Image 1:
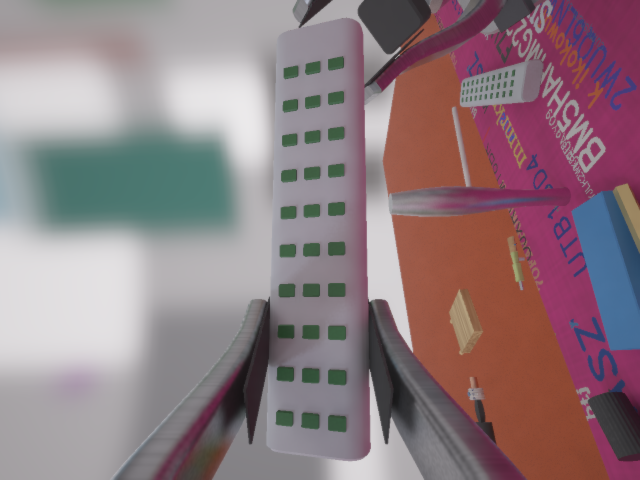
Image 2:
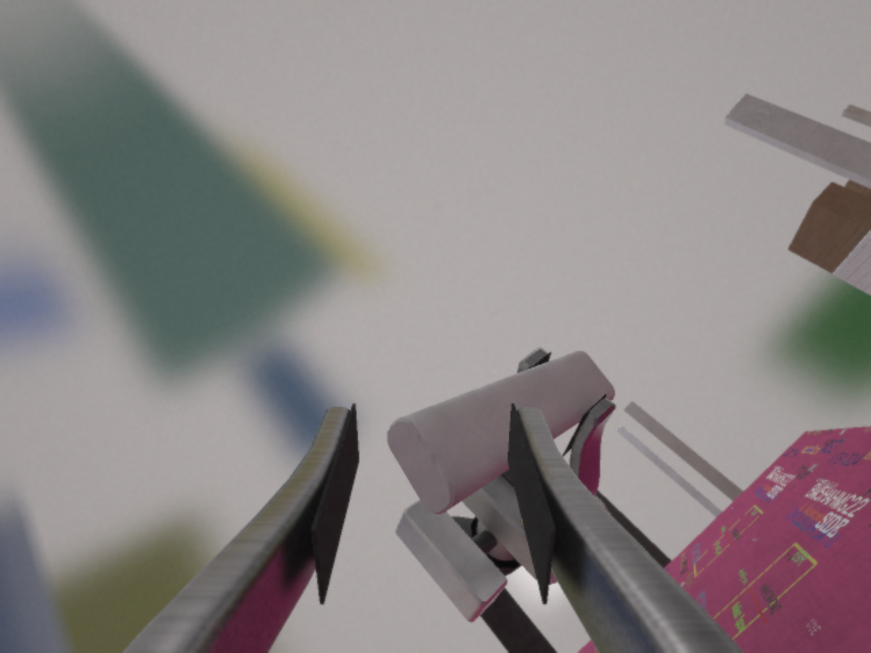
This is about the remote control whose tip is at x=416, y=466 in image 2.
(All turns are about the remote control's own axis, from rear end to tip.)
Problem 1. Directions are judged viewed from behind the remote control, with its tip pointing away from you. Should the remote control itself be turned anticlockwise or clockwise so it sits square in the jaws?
clockwise
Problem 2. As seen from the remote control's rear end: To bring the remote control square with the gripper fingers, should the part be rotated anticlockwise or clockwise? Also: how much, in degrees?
clockwise, 16°
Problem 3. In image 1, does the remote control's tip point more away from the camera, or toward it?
away
